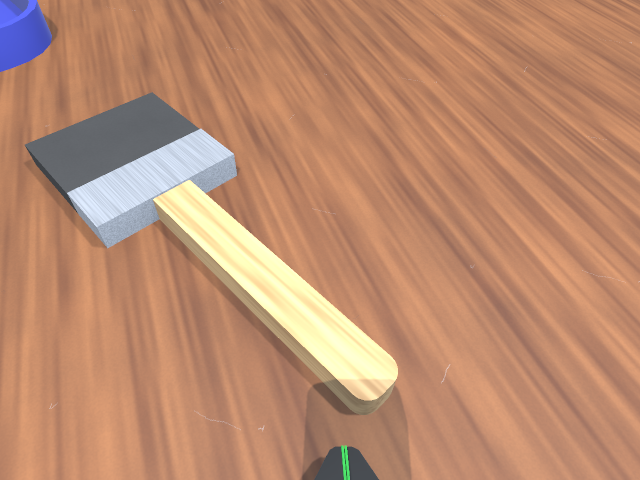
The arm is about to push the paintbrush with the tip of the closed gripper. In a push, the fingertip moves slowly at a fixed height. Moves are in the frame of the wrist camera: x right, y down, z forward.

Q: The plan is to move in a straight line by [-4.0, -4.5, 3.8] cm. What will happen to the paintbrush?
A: It slides along with almost no turn.

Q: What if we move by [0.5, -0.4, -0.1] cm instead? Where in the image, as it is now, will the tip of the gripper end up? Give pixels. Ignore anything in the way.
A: [362, 440]
